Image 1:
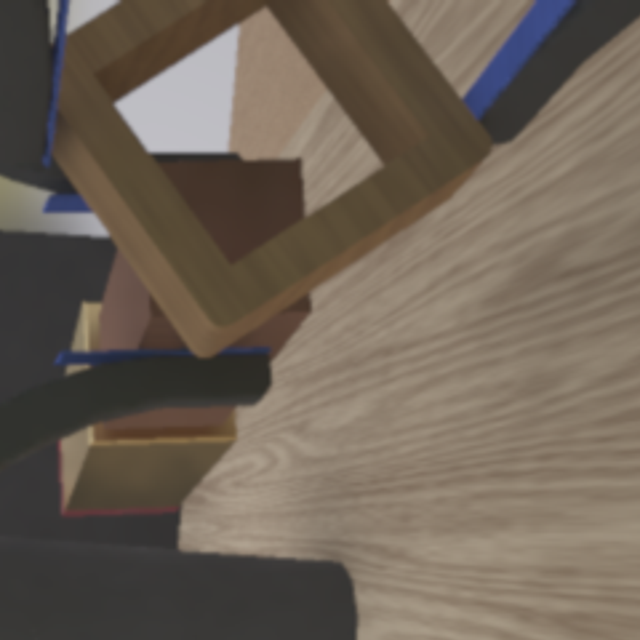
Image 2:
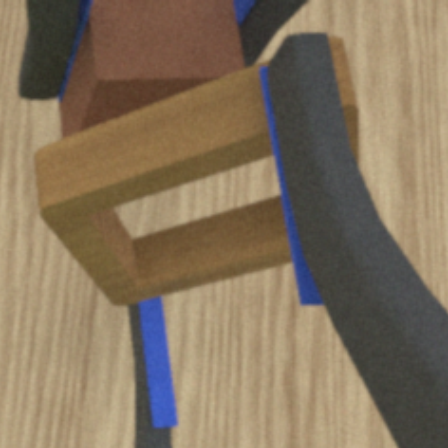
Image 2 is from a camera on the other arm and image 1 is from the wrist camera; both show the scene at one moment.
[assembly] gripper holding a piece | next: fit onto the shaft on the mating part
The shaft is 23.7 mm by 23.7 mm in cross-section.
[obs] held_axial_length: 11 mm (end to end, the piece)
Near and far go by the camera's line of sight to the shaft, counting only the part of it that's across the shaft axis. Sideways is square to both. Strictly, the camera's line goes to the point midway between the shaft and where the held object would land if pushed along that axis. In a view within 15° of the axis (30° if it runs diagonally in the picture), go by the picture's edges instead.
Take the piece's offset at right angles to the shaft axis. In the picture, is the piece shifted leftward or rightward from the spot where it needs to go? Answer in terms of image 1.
It's shifted leftward.

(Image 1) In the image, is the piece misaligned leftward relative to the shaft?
Yes

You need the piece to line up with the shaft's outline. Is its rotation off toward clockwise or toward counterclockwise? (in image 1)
It's off toward counterclockwise.

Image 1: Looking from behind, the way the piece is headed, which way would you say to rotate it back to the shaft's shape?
Clockwise.

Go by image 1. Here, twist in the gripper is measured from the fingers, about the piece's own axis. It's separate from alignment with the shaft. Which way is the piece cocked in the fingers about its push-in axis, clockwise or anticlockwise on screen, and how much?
anticlockwise, 32°

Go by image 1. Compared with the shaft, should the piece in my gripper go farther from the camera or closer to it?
It should go closer to the camera.

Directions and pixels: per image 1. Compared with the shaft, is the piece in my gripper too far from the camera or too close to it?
It's too far from the camera.

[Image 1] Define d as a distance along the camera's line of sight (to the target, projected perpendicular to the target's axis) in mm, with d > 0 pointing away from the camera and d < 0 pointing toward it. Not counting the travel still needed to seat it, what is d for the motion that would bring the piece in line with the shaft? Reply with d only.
-7
